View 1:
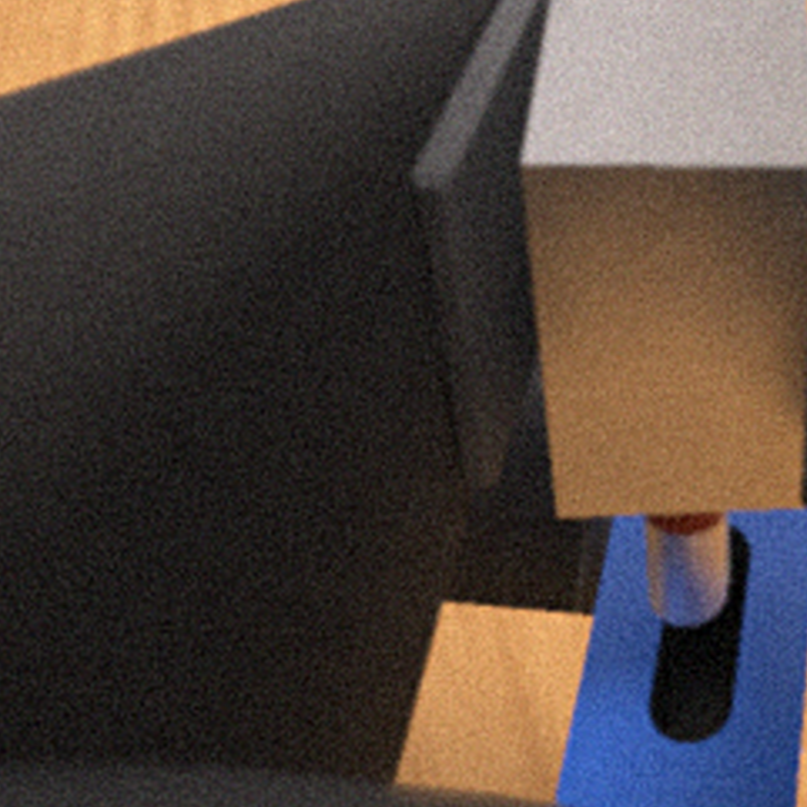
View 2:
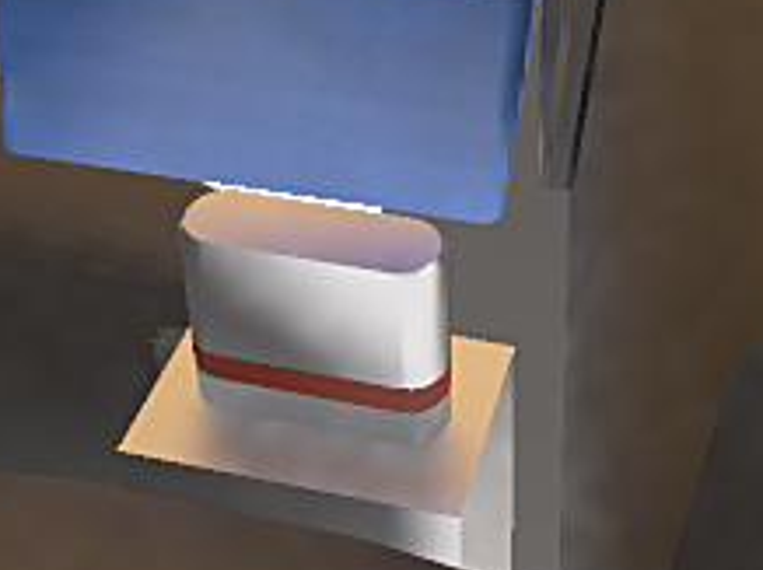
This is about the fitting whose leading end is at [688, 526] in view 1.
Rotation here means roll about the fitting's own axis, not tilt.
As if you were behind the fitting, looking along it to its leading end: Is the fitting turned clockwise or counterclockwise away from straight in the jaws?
counterclockwise
